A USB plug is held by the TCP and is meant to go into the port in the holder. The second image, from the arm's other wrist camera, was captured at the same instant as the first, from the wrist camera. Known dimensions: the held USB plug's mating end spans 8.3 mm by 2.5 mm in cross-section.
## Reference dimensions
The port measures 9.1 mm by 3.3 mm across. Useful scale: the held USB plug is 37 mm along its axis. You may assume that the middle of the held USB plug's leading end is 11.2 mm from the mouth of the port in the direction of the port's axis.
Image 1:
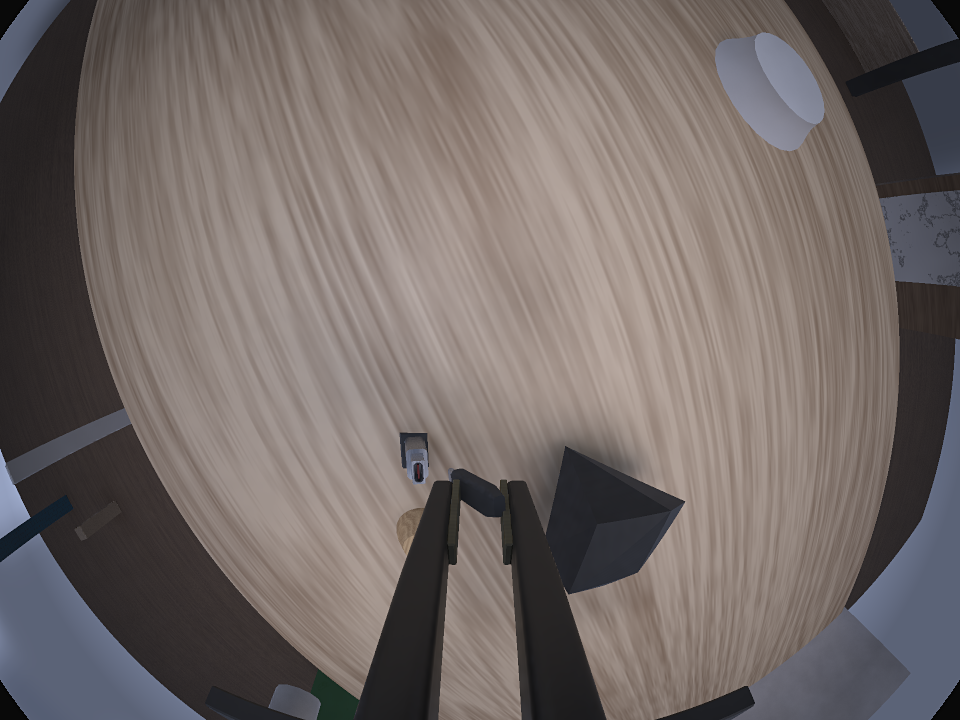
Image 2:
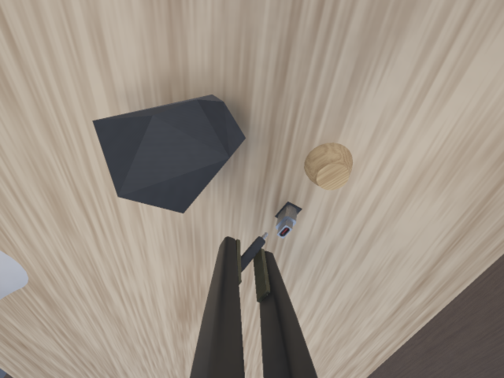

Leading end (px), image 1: (451, 477)
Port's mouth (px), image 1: (418, 472)
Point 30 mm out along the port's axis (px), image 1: (425, 511)
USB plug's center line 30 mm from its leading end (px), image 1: (488, 499)
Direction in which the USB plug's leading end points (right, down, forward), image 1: [-0.48, 0.03, 0.88]
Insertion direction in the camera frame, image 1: [-0.23, -0.18, 0.96]
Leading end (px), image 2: (264, 235)
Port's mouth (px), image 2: (284, 232)
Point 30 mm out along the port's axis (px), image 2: (279, 264)
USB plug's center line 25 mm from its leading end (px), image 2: (244, 260)
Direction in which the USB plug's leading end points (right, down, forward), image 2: [0.51, -0.47, 0.72]
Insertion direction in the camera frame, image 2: [0.20, -0.51, 0.83]
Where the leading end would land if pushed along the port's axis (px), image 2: (267, 225)
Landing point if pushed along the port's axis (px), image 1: (447, 465)
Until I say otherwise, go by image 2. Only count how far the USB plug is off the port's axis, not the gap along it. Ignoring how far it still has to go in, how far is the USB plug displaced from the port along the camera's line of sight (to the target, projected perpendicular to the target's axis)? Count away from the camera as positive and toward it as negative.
-2.7 mm
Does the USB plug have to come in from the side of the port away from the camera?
No
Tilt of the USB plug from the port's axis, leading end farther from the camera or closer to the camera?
Closer
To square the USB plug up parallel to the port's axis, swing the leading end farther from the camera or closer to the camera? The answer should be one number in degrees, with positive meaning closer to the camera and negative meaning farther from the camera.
-4
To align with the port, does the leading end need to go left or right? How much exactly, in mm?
Right, 12.6 mm
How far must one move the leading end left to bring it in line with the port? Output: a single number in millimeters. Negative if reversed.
-12.6
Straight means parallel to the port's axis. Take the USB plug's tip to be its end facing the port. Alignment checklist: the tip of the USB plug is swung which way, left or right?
right
